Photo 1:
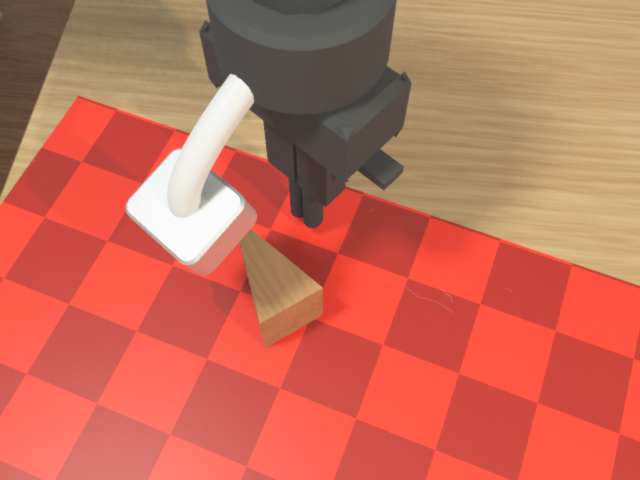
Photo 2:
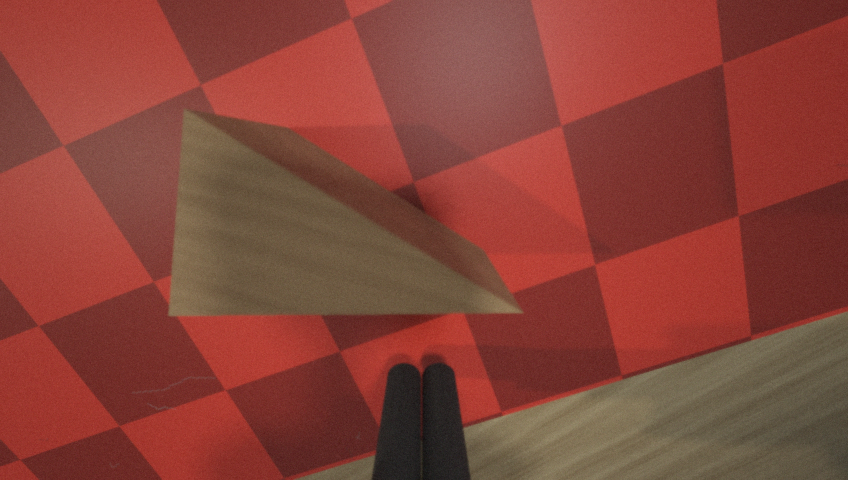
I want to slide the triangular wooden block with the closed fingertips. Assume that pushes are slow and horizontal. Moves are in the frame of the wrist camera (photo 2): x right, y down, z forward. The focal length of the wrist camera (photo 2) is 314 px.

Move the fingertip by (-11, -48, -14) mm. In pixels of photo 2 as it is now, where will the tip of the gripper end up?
(379, 219)

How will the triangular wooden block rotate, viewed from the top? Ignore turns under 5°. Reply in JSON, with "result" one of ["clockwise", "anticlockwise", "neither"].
{"result": "anticlockwise"}

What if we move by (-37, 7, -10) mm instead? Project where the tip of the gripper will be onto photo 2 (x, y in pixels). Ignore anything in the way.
(287, 421)

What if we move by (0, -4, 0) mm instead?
(421, 364)
